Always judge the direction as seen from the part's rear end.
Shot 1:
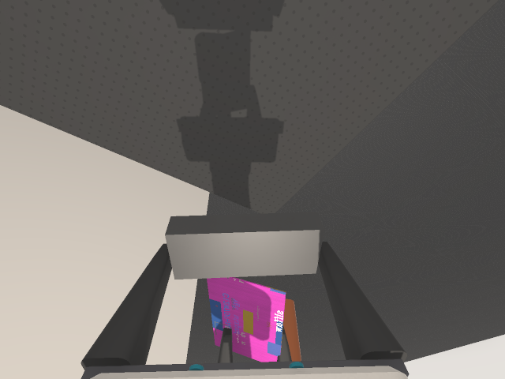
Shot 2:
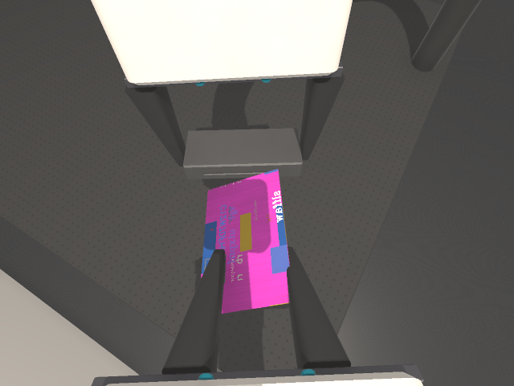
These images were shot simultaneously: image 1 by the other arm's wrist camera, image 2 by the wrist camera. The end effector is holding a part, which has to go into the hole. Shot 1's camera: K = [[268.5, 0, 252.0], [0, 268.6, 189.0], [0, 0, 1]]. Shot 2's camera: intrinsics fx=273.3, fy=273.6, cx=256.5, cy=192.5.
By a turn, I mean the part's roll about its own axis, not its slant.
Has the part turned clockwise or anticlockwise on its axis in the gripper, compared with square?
Anticlockwise
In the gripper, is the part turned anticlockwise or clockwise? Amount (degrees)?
23 degrees anticlockwise
